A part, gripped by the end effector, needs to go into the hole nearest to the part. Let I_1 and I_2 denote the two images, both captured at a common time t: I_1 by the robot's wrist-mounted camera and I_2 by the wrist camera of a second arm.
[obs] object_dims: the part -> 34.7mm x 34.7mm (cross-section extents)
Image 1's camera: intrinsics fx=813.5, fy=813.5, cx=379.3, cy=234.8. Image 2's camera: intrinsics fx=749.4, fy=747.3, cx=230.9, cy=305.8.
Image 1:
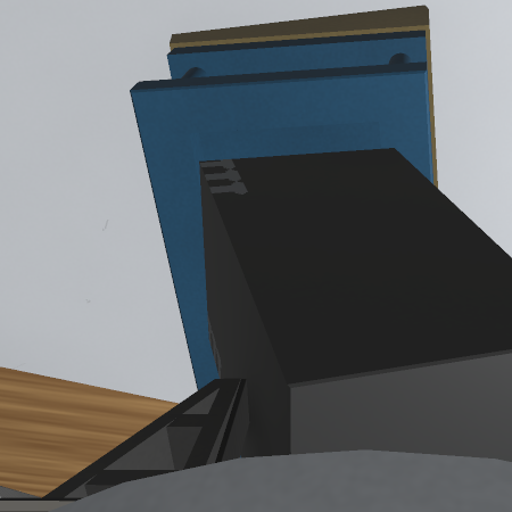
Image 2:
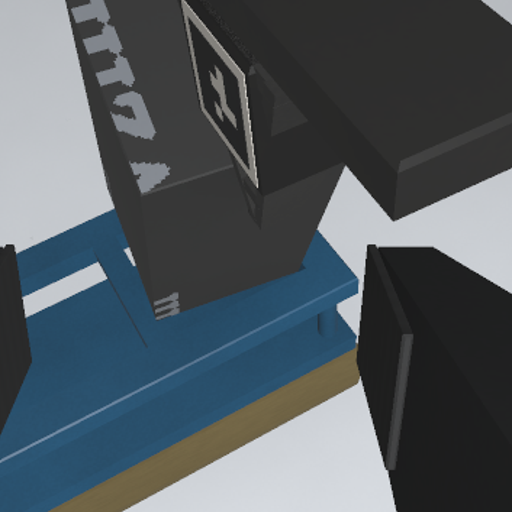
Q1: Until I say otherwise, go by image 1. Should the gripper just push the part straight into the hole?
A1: Not yet. Tilt the part's back end 19 degrees left and 8 degrees to the far side, pivoting on its tip. Turn it 7 degrees counterclockwise, as seen from its back end. Move the part 2 mm left. Then slide it straight in.

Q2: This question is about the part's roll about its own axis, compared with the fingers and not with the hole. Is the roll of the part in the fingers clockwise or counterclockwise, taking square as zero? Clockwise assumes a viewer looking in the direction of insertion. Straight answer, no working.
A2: Clockwise

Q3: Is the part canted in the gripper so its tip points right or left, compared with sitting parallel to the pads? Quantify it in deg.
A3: 21 degrees left

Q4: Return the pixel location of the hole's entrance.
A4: (295, 214)

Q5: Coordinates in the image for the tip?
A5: (300, 243)

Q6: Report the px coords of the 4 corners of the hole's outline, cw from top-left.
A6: (189, 133), (378, 121), (393, 287), (221, 296)

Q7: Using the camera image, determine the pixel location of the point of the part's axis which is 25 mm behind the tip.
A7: (337, 310)

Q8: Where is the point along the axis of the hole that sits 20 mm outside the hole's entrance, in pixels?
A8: (280, 264)

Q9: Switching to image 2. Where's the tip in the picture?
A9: (201, 230)

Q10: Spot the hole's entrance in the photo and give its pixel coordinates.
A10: (207, 251)

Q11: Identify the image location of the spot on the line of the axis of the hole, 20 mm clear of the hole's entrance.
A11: (195, 196)

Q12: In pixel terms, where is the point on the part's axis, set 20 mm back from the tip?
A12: (204, 193)

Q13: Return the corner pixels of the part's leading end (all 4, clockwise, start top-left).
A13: (107, 188), (243, 145), (297, 272), (156, 321)

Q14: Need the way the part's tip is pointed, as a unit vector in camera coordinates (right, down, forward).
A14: [-0.06, 0.28, 0.96]

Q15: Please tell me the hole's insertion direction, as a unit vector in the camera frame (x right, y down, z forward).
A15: [0.12, 0.57, 0.81]

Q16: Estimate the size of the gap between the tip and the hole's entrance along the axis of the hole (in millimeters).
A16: 11

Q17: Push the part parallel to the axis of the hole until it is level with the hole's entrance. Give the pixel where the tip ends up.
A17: (208, 259)

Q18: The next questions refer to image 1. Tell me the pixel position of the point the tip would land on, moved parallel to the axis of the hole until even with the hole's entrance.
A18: (307, 217)
